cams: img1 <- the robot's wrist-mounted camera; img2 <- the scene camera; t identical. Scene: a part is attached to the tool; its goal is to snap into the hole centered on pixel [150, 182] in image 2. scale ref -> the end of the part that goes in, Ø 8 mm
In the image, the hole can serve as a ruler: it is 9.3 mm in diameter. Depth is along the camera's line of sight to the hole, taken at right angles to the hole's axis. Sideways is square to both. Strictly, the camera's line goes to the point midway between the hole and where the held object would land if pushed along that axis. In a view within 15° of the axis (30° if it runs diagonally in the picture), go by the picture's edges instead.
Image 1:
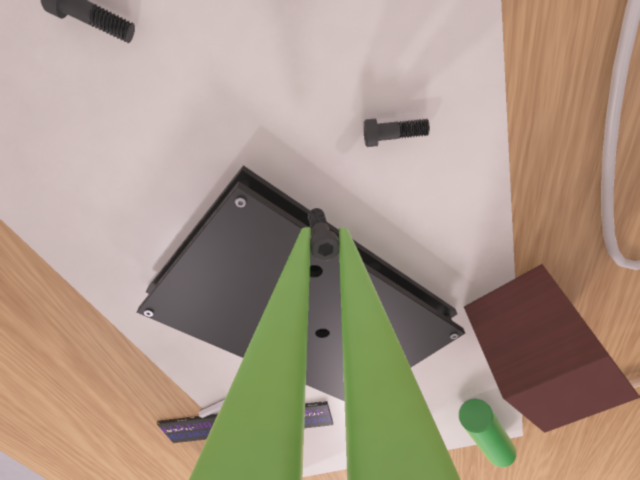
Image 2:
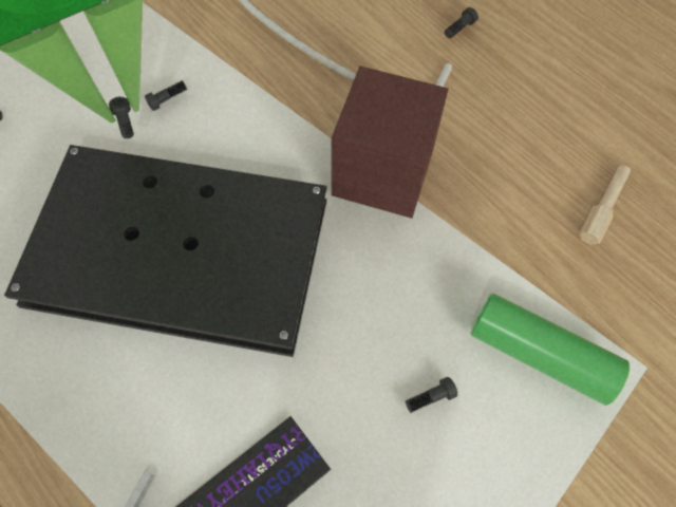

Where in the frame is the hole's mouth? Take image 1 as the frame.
x=314, y=271

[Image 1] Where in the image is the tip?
x=316, y=215

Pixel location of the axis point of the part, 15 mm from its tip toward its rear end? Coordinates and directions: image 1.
x=320, y=231

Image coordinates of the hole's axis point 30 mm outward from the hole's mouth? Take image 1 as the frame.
x=315, y=314

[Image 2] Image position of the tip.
x=127, y=134

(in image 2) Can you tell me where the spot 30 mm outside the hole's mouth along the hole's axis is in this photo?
x=137, y=155

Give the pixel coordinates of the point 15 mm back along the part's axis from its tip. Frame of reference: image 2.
x=123, y=118

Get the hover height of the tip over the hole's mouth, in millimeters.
2.9 mm

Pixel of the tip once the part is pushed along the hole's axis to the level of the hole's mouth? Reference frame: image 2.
x=129, y=137

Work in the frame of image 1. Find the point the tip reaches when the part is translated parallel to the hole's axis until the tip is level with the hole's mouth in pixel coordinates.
x=315, y=211

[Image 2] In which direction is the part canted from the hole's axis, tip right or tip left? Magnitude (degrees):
left, 7°

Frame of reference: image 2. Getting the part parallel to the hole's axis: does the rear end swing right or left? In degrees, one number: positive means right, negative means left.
-7

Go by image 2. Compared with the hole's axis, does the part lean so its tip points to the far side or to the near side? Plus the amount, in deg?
near side, 5°

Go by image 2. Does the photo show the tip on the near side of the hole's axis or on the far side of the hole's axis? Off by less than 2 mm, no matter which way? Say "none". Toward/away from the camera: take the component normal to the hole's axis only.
far side

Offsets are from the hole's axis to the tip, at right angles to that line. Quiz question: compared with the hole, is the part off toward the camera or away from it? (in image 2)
Away from it

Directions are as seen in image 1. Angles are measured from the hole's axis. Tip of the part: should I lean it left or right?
Right.
